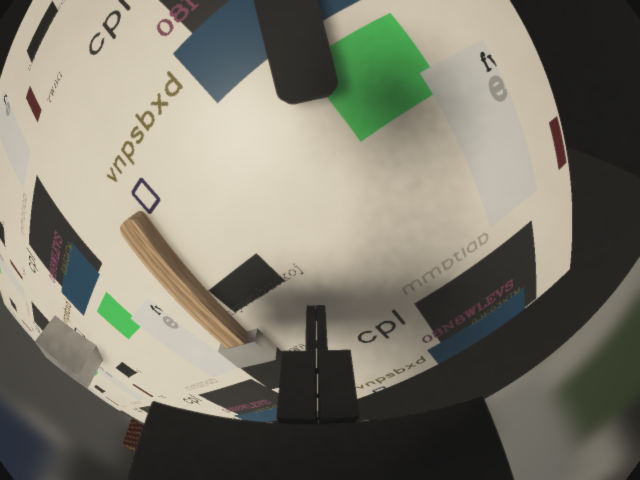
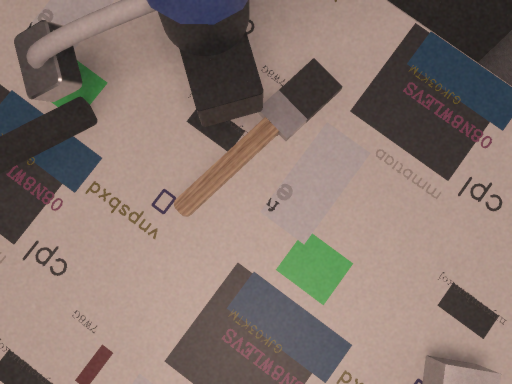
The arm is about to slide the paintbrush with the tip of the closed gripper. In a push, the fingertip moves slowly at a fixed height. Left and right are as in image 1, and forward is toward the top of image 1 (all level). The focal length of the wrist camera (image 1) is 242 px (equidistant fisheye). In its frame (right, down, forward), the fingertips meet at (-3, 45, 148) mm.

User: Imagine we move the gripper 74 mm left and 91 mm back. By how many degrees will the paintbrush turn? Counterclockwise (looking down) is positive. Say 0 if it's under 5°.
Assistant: -32

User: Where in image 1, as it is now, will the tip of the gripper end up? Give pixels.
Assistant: (236, 375)

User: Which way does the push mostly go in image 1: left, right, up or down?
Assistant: left

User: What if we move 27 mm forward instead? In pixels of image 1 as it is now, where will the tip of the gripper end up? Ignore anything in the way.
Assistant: (315, 277)

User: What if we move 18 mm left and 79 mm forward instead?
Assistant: (275, 188)
